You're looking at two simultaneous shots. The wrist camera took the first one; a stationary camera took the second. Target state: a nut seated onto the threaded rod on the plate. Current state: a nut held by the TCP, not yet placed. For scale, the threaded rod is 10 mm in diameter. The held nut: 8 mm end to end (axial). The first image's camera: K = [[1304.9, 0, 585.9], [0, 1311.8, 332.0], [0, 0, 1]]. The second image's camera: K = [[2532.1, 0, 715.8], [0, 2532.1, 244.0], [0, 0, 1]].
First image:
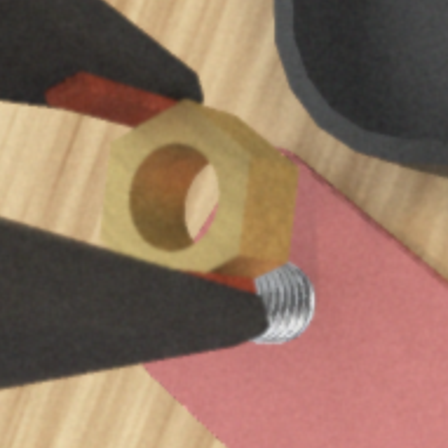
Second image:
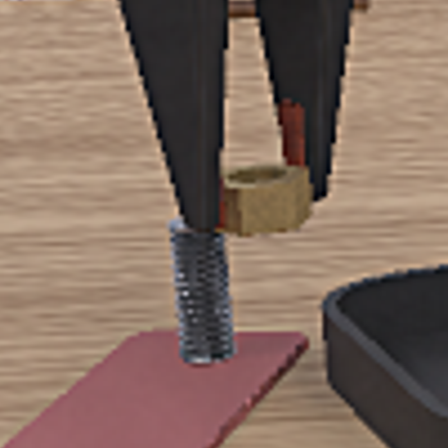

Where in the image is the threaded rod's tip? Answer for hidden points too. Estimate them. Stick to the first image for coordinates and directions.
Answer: x=147, y=289
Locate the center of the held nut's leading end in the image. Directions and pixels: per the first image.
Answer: x=227, y=208
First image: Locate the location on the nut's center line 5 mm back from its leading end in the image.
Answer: x=196, y=202
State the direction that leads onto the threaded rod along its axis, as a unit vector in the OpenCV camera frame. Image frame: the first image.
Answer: [0.35, 0.03, 0.94]
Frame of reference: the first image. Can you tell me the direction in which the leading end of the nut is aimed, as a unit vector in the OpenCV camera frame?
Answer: [0.35, 0.03, 0.94]
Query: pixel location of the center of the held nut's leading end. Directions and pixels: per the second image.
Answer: x=259, y=223
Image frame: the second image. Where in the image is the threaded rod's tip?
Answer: x=196, y=220
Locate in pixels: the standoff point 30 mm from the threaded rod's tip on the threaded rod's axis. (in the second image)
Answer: x=181, y=50
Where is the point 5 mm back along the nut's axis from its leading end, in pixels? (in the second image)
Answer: x=257, y=195
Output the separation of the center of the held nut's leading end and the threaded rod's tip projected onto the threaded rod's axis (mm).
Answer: 0.4
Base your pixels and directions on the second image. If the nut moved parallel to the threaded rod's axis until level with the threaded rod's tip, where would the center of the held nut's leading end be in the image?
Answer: x=259, y=225
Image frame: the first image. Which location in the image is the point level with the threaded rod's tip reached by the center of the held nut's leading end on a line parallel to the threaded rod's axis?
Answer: x=229, y=208
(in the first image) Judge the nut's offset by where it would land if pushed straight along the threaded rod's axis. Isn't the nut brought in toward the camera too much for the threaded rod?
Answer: Yes
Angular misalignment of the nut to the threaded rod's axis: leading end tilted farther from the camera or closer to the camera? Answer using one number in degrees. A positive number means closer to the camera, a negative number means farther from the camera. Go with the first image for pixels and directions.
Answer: 0
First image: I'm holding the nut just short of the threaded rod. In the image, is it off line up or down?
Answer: up
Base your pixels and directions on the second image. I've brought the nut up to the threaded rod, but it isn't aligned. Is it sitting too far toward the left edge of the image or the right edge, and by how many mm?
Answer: The right edge, 10.6 mm
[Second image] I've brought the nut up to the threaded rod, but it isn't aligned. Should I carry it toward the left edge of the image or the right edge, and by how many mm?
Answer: The left edge, 10.6 mm
